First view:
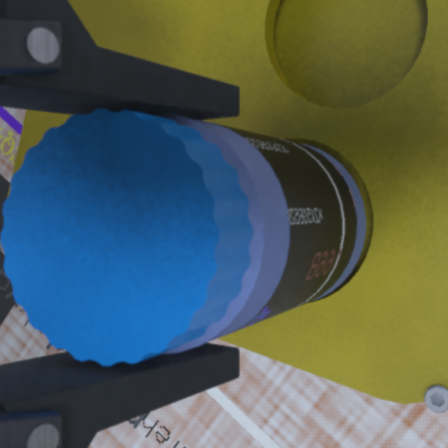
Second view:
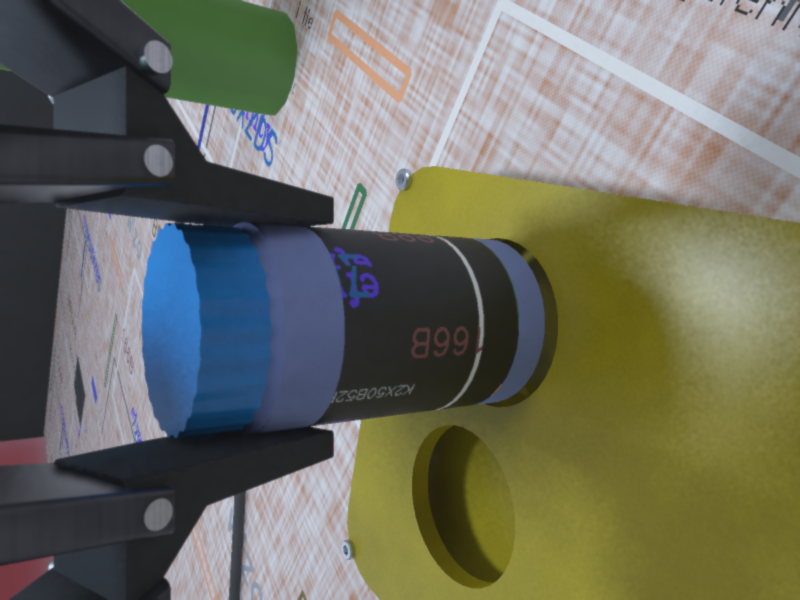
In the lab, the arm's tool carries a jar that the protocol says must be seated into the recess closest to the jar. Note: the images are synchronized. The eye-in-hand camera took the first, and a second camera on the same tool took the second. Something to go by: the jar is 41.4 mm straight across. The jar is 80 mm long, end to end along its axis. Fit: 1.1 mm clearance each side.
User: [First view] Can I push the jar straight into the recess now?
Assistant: Yes. It's lined up and straight, so push it straight in.
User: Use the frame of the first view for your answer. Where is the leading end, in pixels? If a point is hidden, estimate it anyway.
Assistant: (290, 223)
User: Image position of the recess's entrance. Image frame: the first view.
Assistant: (292, 221)
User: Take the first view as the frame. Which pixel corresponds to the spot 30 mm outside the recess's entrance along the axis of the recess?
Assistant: (244, 224)
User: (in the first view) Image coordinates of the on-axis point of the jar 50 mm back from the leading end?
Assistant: (198, 229)
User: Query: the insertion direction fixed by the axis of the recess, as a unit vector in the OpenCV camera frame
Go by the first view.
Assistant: [0.33, 0.00, 0.95]
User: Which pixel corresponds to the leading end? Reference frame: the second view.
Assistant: (488, 320)
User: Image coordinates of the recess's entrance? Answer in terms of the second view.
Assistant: (492, 322)
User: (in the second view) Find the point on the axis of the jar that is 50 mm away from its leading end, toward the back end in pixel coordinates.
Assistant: (314, 325)
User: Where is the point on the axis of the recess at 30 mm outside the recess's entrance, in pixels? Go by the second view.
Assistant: (397, 325)
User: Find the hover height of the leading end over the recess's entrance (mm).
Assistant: 1.4 mm
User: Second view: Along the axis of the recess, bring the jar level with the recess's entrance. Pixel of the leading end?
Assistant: (492, 320)
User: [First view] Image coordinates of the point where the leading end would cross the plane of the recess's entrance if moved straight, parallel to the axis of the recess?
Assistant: (292, 223)
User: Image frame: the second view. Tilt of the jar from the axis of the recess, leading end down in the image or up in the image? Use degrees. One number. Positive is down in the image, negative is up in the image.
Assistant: 0
